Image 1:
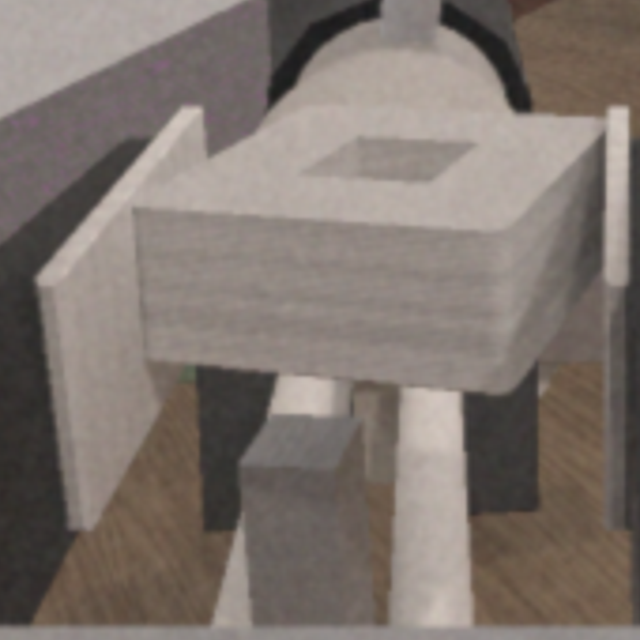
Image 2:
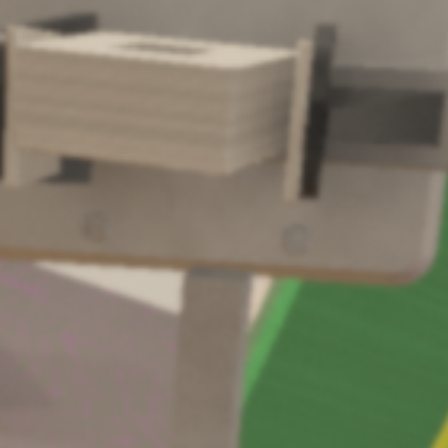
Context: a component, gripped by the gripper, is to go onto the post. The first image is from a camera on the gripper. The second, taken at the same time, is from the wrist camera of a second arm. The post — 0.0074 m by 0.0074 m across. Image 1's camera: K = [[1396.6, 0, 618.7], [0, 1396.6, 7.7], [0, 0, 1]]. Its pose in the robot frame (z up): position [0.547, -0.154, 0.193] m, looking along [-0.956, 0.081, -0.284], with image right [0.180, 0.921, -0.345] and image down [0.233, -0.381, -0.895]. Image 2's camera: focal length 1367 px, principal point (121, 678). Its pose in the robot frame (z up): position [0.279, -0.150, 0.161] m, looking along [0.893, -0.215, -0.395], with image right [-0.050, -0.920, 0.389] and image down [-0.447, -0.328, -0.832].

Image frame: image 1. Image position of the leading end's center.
(399, 300)
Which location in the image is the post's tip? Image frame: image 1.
(302, 440)
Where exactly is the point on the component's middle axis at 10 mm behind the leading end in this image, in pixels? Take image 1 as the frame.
(391, 168)
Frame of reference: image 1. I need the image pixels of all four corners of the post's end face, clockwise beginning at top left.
(272, 413), (362, 417), (334, 469), (238, 464)
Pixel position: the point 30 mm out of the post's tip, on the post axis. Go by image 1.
(275, 67)
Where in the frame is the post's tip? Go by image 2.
(218, 273)
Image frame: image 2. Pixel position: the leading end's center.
(157, 148)
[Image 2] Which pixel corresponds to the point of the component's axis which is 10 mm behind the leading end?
(163, 55)
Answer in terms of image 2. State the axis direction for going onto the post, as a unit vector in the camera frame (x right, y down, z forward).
[-0.05, 0.89, 0.44]
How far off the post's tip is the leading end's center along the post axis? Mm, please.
13.3 mm
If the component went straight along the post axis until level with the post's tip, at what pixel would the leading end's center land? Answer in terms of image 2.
(150, 263)
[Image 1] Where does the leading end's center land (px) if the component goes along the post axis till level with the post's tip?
(407, 464)
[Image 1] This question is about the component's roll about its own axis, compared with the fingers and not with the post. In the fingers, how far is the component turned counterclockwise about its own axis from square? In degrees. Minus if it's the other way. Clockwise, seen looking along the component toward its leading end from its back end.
-15
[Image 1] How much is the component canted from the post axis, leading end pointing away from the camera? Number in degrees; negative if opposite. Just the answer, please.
-3
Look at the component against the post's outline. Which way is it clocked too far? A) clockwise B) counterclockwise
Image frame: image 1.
A
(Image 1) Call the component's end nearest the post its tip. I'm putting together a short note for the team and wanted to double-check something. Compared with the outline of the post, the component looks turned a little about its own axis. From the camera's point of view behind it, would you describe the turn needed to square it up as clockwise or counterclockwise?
Counterclockwise
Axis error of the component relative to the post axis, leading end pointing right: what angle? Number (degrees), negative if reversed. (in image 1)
0
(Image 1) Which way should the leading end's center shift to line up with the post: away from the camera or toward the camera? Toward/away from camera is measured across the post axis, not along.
away
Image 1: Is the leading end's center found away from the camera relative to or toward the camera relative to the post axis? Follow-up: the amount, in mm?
toward, 5.2 mm
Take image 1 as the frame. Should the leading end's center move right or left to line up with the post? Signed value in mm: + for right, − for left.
-7.7
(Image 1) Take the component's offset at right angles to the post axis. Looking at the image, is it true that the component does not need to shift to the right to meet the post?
Yes
